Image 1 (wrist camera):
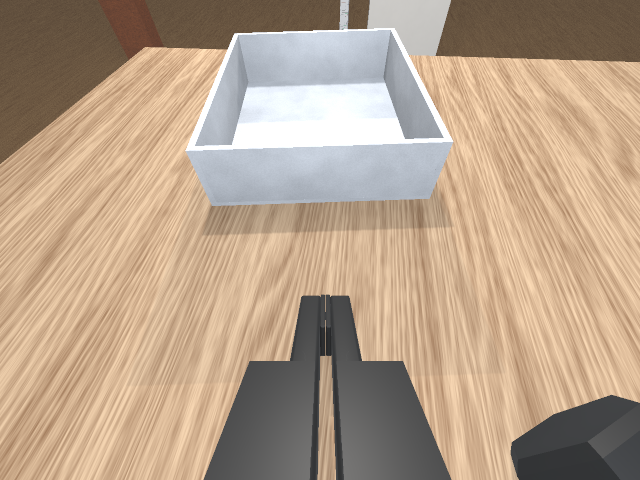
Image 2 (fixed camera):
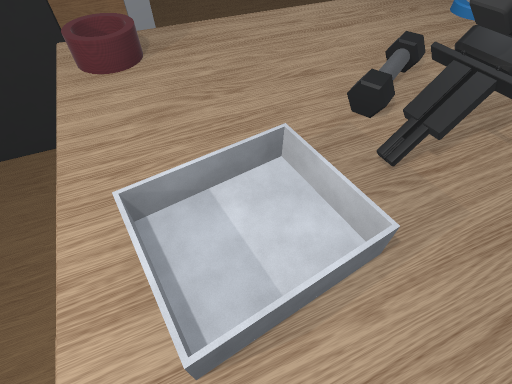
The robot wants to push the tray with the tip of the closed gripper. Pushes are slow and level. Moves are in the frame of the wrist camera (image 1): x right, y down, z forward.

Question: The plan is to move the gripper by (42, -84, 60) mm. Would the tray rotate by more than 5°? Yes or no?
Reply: Yes

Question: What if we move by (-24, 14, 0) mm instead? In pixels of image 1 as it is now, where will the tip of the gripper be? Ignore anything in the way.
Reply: (272, 336)

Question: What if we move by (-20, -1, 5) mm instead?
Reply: (284, 302)
